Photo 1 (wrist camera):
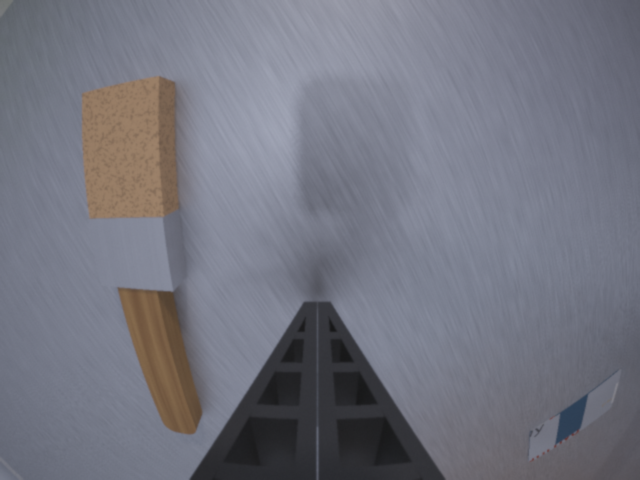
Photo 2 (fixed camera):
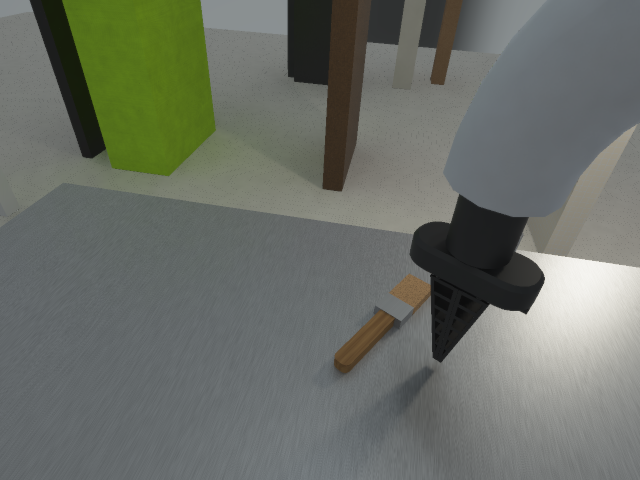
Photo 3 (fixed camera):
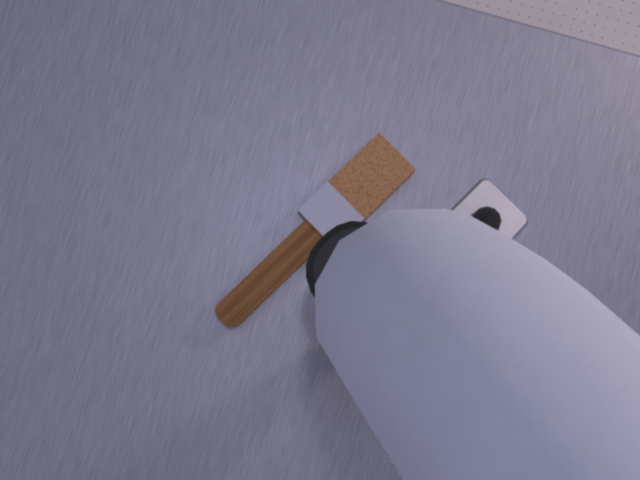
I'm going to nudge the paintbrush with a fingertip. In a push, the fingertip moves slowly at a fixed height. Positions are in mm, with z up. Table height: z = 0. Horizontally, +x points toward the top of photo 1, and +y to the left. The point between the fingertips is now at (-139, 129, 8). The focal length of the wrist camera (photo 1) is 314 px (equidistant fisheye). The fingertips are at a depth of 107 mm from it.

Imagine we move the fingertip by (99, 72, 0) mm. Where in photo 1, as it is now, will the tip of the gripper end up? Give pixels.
(109, 41)

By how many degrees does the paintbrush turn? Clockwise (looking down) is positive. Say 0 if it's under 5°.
-12
